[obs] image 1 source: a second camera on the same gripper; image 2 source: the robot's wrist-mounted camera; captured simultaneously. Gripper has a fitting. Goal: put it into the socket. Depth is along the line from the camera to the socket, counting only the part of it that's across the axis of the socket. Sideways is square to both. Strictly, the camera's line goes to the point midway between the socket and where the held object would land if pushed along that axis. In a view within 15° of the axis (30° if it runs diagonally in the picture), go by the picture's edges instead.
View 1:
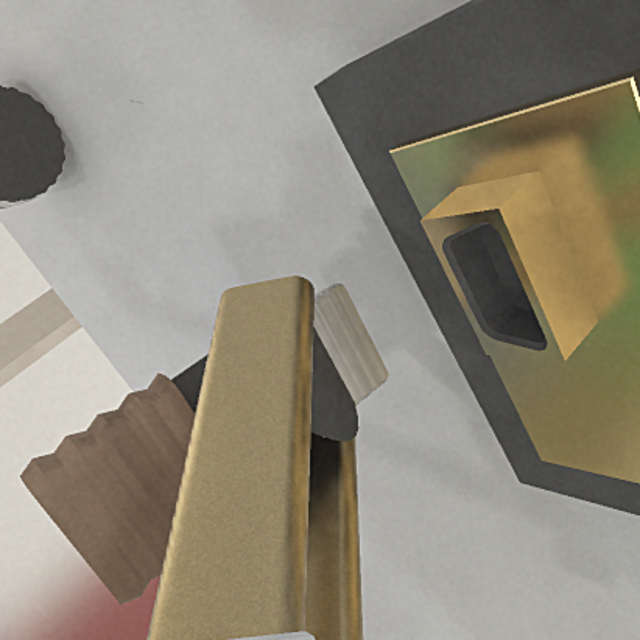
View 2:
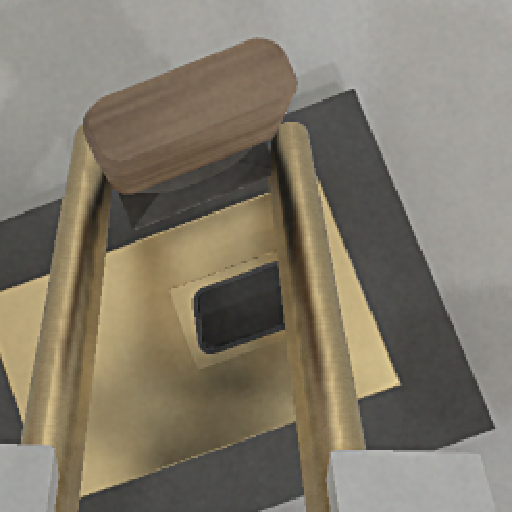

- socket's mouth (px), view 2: (248, 306)
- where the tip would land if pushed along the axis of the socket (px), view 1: (386, 299)
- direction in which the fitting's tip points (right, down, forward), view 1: [0.73, -0.56, 0.38]
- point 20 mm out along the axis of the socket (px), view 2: (249, 312)
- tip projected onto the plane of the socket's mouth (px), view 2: (193, 178)
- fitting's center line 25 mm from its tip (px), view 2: (190, 153)
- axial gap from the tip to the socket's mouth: 11 mm
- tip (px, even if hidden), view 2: (190, 174)
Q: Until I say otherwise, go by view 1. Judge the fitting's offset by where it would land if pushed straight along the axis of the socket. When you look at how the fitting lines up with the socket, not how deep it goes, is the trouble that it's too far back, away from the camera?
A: Yes
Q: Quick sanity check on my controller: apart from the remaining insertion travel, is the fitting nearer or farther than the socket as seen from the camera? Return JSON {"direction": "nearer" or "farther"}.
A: {"direction": "farther"}
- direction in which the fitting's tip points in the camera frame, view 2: [0.05, 0.21, 0.98]
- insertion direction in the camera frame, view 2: [0.11, 0.13, 0.98]
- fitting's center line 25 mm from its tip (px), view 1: (259, 400)
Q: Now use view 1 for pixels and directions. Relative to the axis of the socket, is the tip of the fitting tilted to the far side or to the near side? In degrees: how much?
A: 0 degrees
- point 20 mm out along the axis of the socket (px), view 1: (421, 361)
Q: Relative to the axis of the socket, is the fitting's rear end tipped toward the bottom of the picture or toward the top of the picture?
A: up
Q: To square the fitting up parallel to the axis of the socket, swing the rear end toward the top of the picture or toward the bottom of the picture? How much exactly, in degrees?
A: 5 degrees down
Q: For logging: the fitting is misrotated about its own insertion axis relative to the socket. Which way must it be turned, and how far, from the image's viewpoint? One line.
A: clockwise 2 degrees
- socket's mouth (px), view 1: (491, 290)
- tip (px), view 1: (353, 330)
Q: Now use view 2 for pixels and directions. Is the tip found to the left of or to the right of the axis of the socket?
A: left
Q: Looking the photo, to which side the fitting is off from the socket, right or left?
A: Left
